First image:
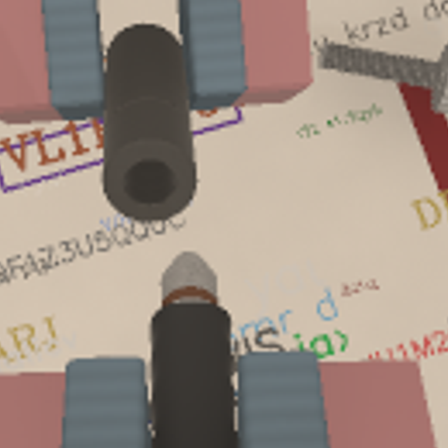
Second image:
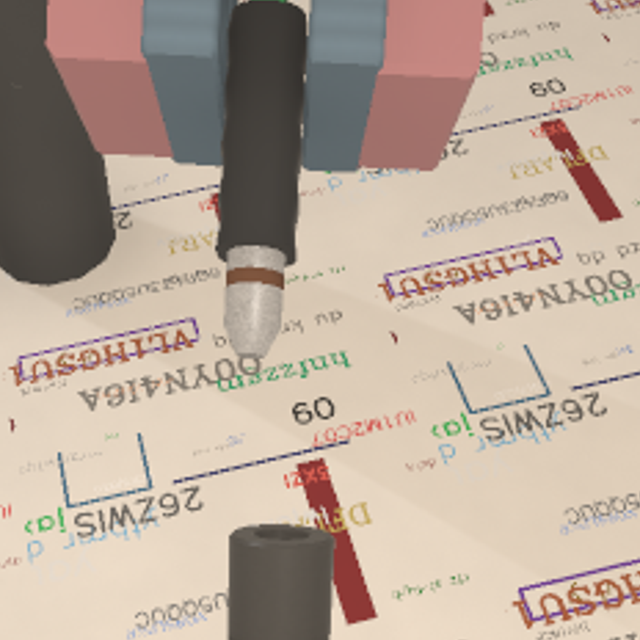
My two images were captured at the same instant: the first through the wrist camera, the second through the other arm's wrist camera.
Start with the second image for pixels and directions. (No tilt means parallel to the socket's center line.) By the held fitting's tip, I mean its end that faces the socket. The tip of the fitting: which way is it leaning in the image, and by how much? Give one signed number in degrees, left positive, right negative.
1.8°
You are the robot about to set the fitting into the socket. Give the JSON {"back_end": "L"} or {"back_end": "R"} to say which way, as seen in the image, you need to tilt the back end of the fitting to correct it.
{"back_end": "L"}
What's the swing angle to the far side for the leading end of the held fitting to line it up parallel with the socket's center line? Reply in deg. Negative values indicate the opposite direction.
11.7
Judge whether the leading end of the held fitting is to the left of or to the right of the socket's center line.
Left
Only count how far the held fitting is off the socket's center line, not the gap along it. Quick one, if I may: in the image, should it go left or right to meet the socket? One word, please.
right
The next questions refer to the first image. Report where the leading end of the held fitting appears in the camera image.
[188, 261]
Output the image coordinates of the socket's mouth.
[149, 183]
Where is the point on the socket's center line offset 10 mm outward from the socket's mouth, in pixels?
[151, 223]
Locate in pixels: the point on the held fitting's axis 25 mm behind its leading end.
[194, 441]
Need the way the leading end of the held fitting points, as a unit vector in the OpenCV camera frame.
[-0.02, -0.71, 0.71]
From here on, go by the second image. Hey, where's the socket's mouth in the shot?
[281, 533]
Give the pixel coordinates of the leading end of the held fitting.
[250, 355]
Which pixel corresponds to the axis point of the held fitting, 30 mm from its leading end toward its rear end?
[266, 67]
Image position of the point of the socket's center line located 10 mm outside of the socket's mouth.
[284, 445]
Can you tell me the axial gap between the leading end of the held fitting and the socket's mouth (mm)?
19.5 mm
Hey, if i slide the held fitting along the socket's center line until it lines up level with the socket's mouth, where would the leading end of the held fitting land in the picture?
[247, 533]
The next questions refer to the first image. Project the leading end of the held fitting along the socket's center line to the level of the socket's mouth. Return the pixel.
[181, 177]
